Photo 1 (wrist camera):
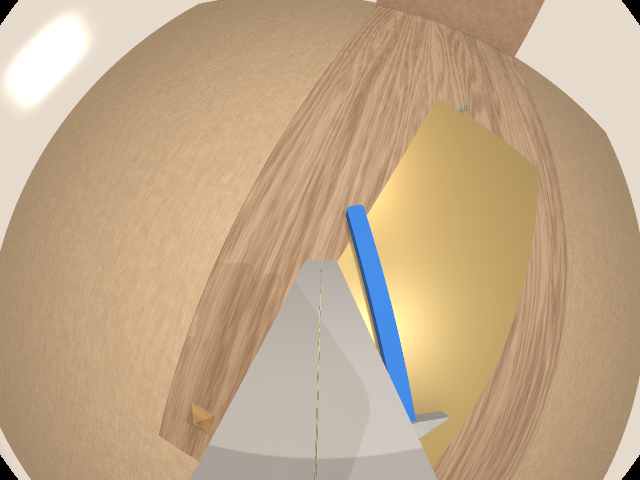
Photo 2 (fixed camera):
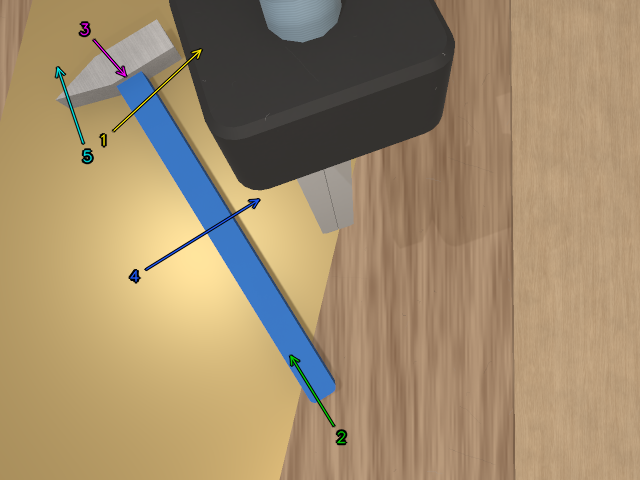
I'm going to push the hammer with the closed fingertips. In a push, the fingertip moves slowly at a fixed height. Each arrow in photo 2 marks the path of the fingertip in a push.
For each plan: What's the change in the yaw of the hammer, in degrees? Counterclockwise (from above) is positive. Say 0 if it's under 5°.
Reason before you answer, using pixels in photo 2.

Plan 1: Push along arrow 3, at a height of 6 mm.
Center of mass: (143, 93)
Path: (94, 40) to (125, 75)
Looking along the push, its line passes 2 mm right of the center of mass.
That leaves almost no lever to turn it.
Answer: 0
